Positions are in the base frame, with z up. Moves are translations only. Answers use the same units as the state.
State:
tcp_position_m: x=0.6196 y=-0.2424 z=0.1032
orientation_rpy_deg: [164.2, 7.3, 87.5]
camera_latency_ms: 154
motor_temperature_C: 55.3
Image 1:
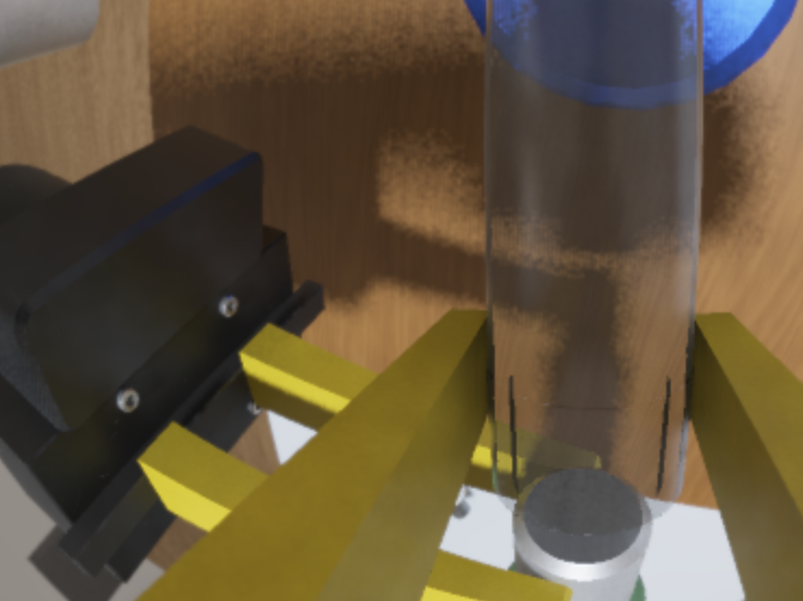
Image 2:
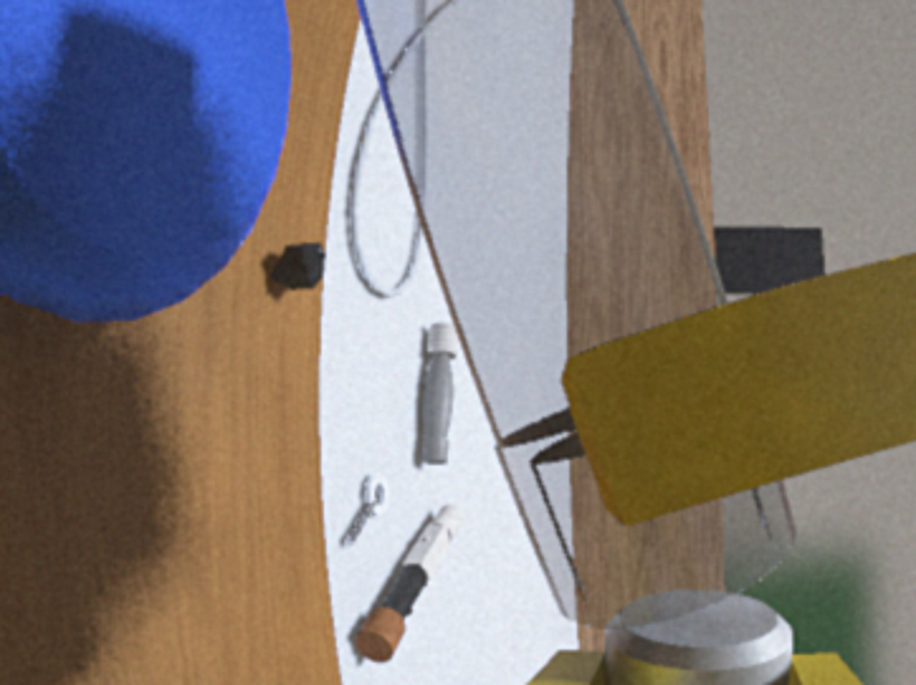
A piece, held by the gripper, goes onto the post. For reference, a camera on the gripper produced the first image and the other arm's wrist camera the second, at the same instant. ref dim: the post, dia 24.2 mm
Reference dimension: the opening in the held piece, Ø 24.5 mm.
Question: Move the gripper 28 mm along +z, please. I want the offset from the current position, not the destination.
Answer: x=0.0000 y=0.0000 z=0.0280
